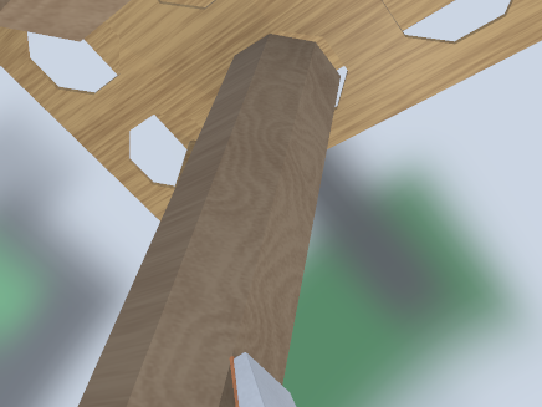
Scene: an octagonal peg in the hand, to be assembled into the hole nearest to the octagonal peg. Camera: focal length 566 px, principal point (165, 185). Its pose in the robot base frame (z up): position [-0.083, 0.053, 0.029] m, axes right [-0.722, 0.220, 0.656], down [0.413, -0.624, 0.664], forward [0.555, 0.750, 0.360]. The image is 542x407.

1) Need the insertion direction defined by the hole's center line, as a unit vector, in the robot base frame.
[0.00, 1.00, 0.00]

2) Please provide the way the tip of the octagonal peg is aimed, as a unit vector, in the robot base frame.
[-0.12, 0.99, 0.01]

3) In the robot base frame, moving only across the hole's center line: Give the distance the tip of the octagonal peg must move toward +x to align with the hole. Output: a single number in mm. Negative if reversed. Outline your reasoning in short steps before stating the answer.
Move to the right ≈ 2.3 mm, along [-0.76, 0.00, 0.65]
Move further from the camera ≈ 0.4 mm, along [0.65, 0.00, 0.76]
x: 2.3 × -0.76 + 0.4 × 0.65 = -1.5 mm
Answer: -1.5

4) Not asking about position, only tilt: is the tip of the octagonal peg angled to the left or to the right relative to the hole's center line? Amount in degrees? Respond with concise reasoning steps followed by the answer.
Tip at (282, 84)
50 mm back along its center line: (254, 176)
If it were straight, that would be at (271, 168)
The difference has a component of 16.9 px to the left
At about 3.46 px/mm, that's 16.9 / 3.46 = 4.9 mm
Its rear end leans asin(4.9 / 50) = 6° that way, so its tip points to the right
Answer: Right, 6 deg

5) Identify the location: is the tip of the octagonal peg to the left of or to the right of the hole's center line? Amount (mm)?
Left, 2.3 mm

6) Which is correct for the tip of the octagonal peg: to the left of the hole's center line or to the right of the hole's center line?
Left

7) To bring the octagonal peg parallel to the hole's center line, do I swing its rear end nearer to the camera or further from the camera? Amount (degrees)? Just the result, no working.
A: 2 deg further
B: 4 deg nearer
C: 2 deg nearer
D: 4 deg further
B

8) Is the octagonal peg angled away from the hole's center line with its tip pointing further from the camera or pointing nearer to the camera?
Nearer

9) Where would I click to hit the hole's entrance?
(289, 82)

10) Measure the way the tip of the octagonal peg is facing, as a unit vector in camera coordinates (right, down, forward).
[0.31, -0.67, 0.68]

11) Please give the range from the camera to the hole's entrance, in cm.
21.1 cm

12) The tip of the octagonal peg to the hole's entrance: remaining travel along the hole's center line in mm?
2.5 mm

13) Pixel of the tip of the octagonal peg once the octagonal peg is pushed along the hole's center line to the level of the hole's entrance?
(283, 80)
